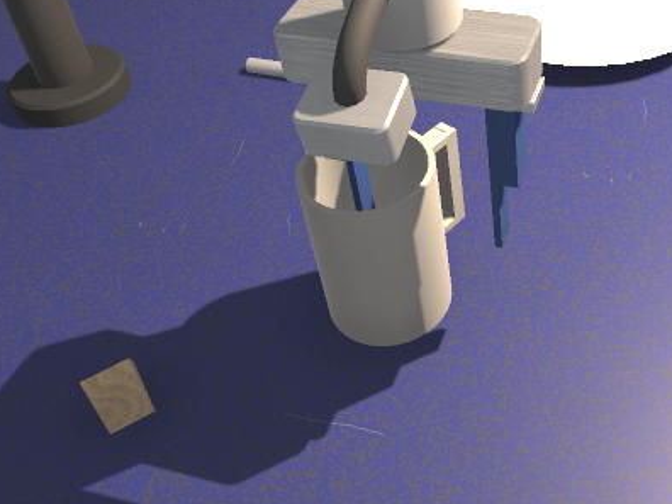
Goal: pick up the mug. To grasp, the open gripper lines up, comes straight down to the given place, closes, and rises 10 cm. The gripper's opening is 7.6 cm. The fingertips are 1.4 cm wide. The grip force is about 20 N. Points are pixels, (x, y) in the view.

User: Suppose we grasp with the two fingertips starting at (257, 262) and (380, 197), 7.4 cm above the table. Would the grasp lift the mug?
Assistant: Yes.
